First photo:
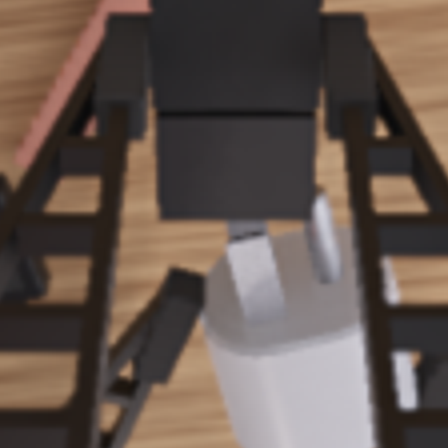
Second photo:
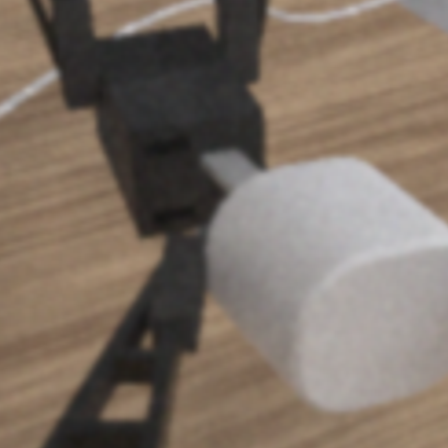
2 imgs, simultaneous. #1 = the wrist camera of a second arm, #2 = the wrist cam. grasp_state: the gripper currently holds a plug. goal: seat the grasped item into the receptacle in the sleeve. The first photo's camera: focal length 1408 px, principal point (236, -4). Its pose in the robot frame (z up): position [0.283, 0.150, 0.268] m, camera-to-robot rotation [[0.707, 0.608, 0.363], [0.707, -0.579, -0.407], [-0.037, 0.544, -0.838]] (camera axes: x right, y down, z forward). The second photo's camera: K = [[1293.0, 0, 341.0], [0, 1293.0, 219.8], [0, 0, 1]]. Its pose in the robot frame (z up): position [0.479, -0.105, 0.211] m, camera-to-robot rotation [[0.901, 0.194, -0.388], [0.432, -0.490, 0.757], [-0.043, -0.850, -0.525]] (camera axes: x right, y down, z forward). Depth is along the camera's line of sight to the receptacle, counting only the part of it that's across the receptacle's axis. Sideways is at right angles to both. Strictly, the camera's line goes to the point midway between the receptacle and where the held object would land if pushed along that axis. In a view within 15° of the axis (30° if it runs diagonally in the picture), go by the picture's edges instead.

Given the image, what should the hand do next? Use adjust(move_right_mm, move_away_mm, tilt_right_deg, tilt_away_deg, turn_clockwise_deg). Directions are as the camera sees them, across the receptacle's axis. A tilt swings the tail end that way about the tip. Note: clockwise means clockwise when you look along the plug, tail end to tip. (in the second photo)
adjust(-5.0, -2.6, -10, -4, -7)
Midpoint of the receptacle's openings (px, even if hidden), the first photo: (235, 176)
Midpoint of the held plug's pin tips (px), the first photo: (273, 200)
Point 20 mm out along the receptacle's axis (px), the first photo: (235, 274)
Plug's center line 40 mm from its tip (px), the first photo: (317, 379)
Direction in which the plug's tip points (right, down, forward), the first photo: [-0.20, -0.82, -0.54]
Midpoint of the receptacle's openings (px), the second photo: (201, 176)
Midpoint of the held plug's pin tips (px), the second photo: (243, 187)
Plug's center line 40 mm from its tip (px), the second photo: (374, 309)
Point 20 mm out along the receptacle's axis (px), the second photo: (233, 236)
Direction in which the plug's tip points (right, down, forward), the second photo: [-0.51, -0.44, 0.74]
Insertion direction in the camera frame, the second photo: [-0.33, -0.48, 0.81]
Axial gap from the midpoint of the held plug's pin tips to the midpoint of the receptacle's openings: 5.2 mm
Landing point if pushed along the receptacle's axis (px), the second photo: (235, 173)
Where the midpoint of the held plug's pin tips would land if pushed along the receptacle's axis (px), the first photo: (273, 174)
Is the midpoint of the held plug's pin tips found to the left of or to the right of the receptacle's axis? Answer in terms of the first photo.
Right
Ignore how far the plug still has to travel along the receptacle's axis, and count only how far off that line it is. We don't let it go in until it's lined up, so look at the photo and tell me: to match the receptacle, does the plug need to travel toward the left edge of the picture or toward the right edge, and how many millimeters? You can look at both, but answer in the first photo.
Toward the left edge, 5.6 mm
